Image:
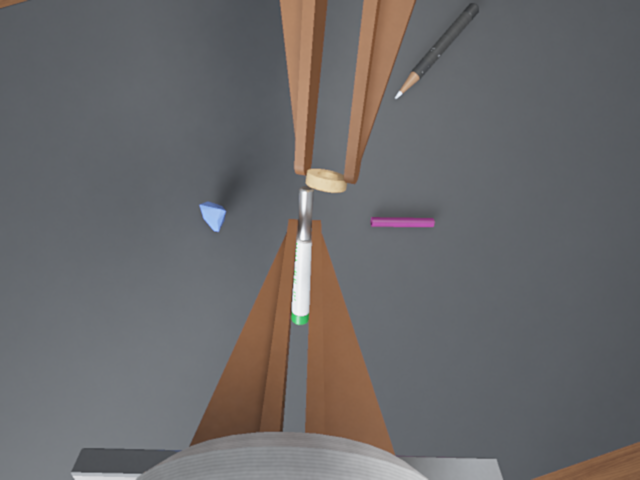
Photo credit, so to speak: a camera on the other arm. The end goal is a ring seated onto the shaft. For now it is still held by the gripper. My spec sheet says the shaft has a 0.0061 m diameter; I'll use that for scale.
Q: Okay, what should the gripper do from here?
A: Tilt the ring's tail end 7 deg to the left and 6 deg toward the viewer, pivoting on its leading end. Move the ring 8 mm to the left and 3 mm away from the viewer. Then slide it straight on.
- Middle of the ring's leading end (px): (325, 186)
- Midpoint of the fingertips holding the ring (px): (326, 178)
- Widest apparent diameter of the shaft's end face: 12 px
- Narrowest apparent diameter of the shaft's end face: 4 px
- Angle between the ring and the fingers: 5 deg
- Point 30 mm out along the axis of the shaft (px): (310, 114)
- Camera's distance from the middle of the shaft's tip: 17.2 cm
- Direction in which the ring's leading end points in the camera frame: [-0.18, 0.91, 0.39]
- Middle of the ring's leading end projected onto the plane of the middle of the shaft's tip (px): (325, 191)
